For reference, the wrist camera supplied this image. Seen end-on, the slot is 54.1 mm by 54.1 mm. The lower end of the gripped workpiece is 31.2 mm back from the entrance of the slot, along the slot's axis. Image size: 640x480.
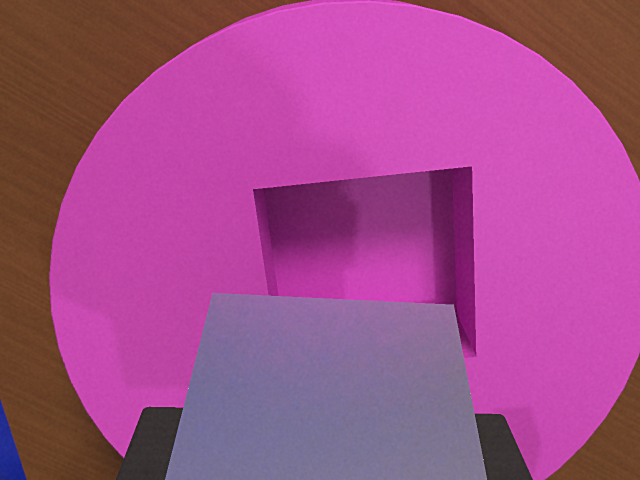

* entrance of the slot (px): (370, 277)
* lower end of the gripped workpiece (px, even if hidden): (328, 379)
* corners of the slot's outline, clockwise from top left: (252, 189), (472, 166), (476, 356), (280, 376)
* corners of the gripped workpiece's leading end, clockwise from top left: (216, 293), (449, 304), (421, 451), (227, 441)
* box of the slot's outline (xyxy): [252, 166, 476, 376]
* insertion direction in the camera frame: [-0.02, -0.36, 0.93]
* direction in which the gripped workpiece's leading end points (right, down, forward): [0.03, -0.58, 0.81]
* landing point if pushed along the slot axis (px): (324, 314)

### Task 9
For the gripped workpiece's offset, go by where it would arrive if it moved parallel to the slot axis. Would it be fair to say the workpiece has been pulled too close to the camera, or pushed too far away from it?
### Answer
pushed

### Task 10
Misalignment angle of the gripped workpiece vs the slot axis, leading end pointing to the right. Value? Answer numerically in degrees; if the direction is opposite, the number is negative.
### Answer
5

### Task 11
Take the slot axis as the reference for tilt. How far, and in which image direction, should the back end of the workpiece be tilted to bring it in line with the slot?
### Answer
5° to the right

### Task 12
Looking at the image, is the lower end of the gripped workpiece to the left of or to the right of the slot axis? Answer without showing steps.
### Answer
left

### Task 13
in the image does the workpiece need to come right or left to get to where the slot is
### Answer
right

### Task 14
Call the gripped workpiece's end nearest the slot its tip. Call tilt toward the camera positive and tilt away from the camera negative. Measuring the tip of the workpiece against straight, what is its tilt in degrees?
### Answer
+14°

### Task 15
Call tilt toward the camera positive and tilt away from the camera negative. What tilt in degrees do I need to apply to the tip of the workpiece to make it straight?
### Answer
-14°

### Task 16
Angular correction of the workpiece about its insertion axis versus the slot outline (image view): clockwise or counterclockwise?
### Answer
counterclockwise

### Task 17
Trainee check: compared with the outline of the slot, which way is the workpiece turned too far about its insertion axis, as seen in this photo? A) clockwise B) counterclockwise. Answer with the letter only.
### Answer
A
